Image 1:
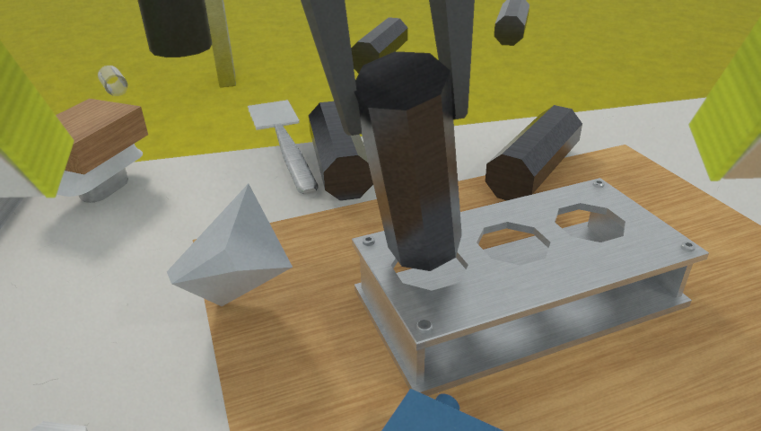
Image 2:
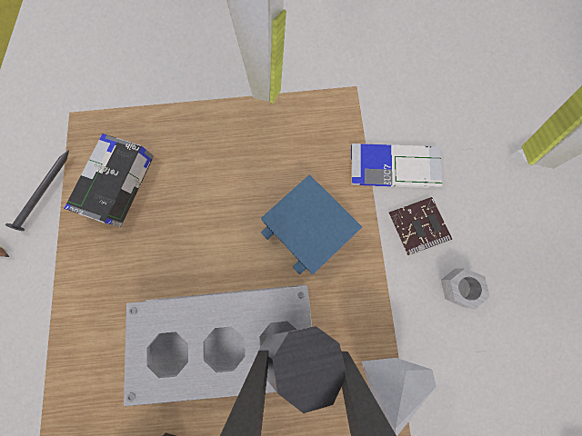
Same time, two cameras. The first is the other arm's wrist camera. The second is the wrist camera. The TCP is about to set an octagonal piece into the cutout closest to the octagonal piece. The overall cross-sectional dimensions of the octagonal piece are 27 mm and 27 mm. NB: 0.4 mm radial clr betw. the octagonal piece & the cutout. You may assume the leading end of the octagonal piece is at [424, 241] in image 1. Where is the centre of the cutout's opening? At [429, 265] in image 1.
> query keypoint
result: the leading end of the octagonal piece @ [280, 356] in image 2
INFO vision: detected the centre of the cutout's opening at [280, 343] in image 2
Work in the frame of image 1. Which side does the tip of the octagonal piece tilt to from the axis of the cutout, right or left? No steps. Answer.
right
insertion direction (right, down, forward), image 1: [0.02, 0.84, 0.55]
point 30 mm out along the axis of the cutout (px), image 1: [431, 199]
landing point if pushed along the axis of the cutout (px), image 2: [280, 352]
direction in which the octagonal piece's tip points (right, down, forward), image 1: [0.16, 0.65, 0.74]
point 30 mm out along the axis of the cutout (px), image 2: [277, 357]
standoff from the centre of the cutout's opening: 7.7 mm
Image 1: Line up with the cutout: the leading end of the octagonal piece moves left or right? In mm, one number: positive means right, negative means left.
2.2
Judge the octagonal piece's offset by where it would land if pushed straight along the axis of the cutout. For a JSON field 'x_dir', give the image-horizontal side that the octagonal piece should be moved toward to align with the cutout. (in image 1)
right
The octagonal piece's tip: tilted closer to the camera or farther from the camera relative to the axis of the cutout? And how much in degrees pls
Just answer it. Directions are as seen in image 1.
farther, 16 degrees
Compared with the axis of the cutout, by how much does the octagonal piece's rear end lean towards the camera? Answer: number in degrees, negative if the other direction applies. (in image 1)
16
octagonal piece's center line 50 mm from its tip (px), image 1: [410, 146]
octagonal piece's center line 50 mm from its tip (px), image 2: [295, 362]
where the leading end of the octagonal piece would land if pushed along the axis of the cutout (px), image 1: [424, 256]
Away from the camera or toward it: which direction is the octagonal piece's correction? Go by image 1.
Toward the camera.
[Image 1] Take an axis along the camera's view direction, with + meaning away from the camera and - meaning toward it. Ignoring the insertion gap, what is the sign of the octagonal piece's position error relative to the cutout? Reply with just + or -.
+
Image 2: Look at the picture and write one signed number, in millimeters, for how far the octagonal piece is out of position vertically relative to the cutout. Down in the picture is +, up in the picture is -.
+5.6 mm
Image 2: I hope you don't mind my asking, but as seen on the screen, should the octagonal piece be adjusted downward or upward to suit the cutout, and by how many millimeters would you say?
Upward, 5.6 mm
